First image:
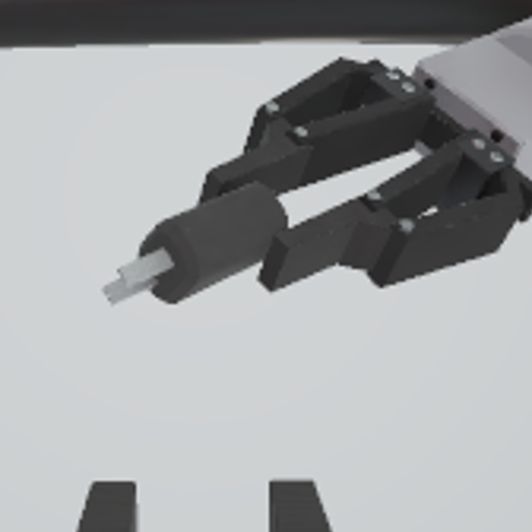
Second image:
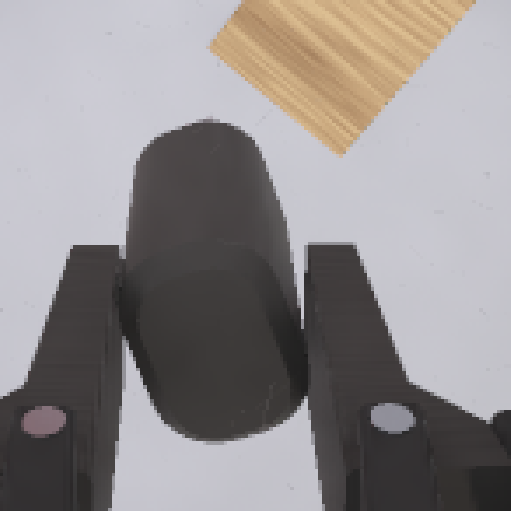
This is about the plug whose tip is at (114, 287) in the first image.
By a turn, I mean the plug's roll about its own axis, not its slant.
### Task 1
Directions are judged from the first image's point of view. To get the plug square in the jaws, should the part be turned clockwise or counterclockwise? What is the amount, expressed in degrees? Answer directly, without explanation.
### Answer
counterclockwise, 19°
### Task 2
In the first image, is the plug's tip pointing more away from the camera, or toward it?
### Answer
toward
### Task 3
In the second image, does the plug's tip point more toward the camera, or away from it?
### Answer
away
